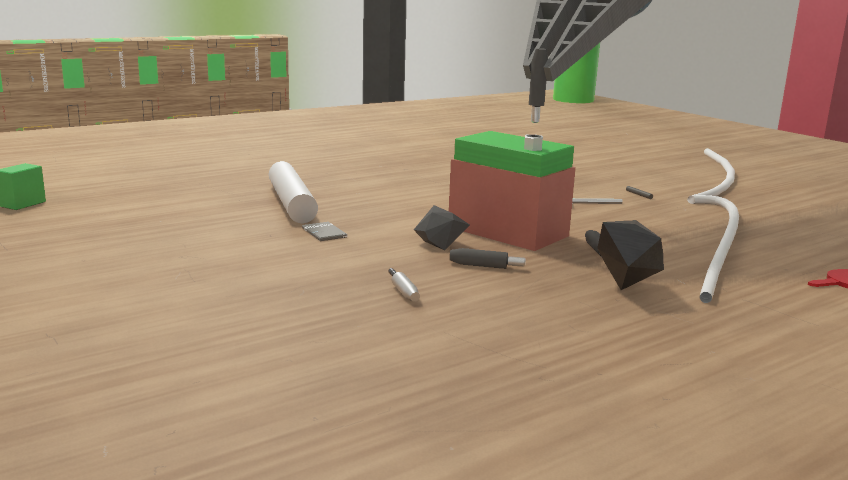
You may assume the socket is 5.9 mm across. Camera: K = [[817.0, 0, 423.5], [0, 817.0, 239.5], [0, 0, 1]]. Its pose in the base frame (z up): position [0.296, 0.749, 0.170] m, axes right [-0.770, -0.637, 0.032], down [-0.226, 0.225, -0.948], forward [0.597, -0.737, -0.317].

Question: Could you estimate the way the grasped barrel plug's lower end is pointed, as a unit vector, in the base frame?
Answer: [0.00, 0.01, -1.00]
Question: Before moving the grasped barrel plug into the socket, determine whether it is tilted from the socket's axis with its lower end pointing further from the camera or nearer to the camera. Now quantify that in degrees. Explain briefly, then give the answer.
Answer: If it were straight, the grasped barrel plug would be seen about 80° from end-on
It's seen about 80° from end-on
Its rear end leans 80 - 80 = 0°
Final answer: 0 deg
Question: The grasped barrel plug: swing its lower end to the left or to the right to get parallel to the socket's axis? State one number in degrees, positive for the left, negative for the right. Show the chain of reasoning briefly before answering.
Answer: Lower end at [535, 122]
30 mm back along its center line: [538, 74]
If it were straight, that would be at [538, 74]
The difference has a component of 0.3 px to the right
At about 1.63 px/mm, that's 0.3 / 1.63 = 0.2 mm
Its rear end leans asin(0.2 / 30) = 0° that way
Final answer: 0
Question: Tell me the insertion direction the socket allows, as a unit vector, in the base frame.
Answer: [0.00, 0.00, -1.00]
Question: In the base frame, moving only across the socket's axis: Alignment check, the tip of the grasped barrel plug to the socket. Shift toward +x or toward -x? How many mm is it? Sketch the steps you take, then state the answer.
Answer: Move to the right ≈ 0.0 mm, along [-0.85, -0.52, 0.00]
Move further from the camera ≈ 0.0 mm, along [0.52, -0.85, 0.00]
x: 0.0 × -0.85 + 0.0 × 0.52 = 0.0 mm
Final answer: 0.0 mm
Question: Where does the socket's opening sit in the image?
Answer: [533, 136]
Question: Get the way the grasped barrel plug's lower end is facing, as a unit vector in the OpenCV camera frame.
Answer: [-0.04, 0.95, 0.32]
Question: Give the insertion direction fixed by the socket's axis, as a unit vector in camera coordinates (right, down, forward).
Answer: [-0.03, 0.95, 0.32]
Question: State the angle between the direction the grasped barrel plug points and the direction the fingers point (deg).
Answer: 56
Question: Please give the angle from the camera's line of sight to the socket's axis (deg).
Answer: 79
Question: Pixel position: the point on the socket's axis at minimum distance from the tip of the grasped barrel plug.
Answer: [535, 122]
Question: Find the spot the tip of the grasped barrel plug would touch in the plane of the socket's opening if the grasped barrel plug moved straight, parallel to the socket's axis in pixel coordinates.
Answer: [534, 136]
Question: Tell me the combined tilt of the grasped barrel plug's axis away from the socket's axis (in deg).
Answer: 0
